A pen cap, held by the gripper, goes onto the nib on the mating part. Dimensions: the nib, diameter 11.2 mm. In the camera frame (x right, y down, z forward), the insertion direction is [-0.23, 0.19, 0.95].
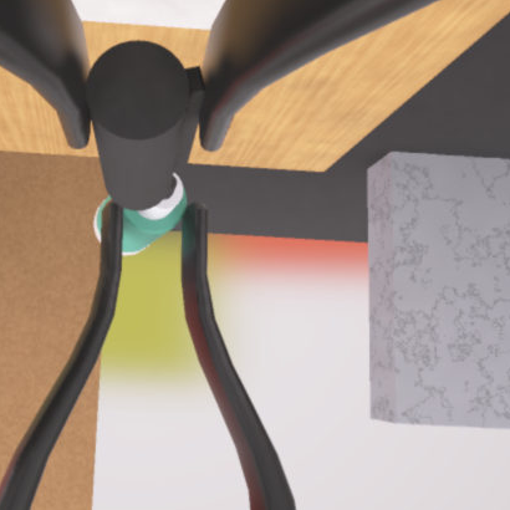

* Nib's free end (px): [170, 181]
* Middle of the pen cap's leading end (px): [137, 177]
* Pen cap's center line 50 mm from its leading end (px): [137, 99]
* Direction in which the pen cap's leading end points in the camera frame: [0.00, 0.15, 0.99]
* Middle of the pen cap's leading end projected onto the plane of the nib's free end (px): [127, 190]
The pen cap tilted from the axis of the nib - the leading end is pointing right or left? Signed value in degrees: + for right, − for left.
14
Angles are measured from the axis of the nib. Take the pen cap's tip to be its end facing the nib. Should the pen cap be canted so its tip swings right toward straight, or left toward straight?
Left
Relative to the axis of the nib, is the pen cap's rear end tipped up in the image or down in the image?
Down
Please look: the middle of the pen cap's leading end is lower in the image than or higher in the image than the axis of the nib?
Lower
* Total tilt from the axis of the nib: 14°
